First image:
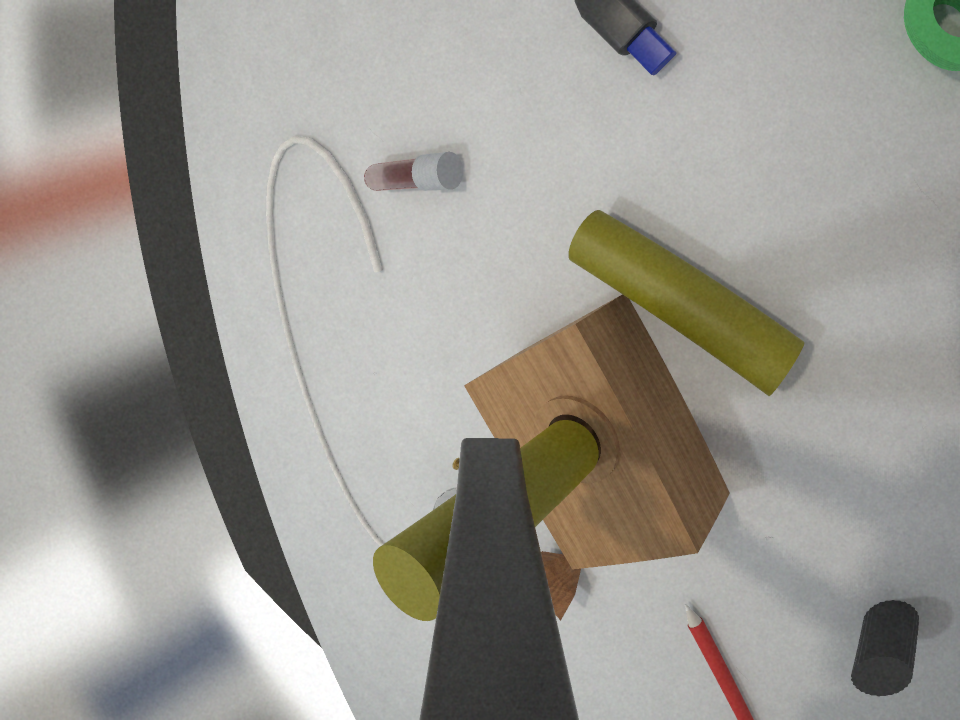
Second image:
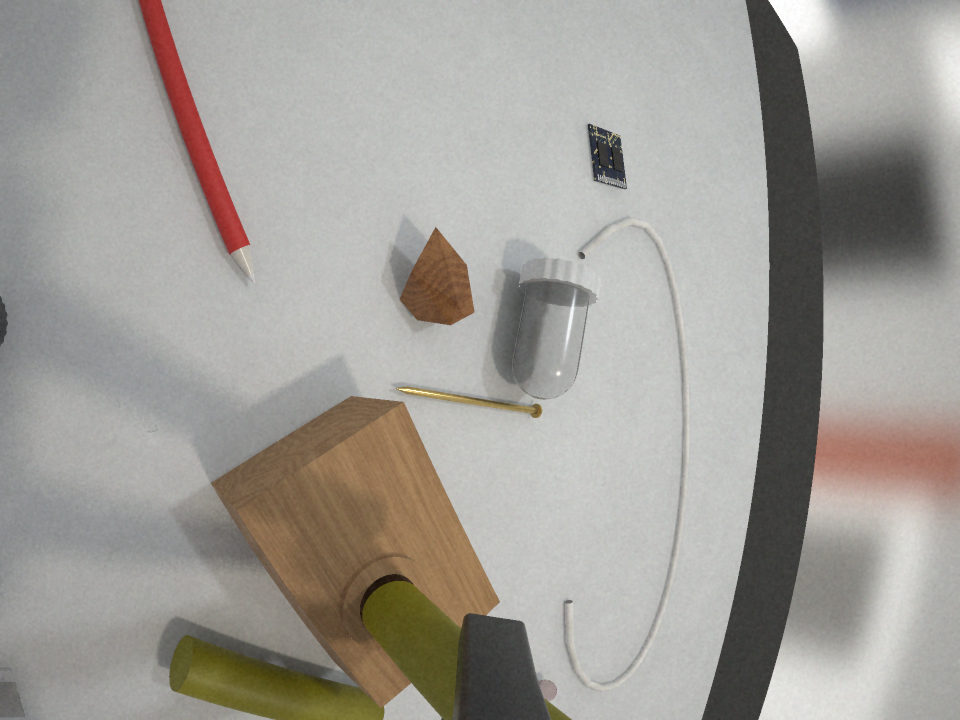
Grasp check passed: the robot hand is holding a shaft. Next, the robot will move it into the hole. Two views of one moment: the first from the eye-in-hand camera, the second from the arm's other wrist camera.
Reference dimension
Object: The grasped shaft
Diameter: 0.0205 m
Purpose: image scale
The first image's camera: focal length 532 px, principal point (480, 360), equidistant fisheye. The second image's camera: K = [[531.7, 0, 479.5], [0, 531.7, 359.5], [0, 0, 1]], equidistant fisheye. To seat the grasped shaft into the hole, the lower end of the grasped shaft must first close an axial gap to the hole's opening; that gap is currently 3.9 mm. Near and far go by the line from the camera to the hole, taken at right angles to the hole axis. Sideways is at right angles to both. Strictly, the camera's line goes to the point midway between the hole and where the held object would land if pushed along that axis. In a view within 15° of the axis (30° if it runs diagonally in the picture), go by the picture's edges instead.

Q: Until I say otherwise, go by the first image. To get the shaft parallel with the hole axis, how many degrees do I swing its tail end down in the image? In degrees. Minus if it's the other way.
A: +1
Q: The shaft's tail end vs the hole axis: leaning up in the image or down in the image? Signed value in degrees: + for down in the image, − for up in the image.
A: -1
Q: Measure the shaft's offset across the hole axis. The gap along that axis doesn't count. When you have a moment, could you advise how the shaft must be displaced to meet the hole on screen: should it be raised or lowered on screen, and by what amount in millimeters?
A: Raised, 0.9 mm
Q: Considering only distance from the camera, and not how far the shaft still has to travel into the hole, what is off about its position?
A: It is too close to the camera
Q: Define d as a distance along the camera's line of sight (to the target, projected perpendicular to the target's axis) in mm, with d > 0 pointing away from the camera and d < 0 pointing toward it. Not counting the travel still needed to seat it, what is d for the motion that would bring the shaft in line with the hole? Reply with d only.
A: 0.6
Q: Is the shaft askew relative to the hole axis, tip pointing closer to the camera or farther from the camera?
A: farther
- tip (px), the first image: (570, 448)
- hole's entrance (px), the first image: (573, 442)
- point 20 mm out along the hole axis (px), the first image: (540, 472)
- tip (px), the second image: (392, 609)
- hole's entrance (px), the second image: (389, 604)
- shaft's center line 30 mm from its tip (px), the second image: (443, 662)
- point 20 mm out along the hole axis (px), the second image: (425, 629)
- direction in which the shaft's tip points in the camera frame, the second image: [-0.56, -0.11, 0.82]
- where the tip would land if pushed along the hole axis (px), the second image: (386, 605)
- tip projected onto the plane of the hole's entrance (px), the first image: (576, 443)
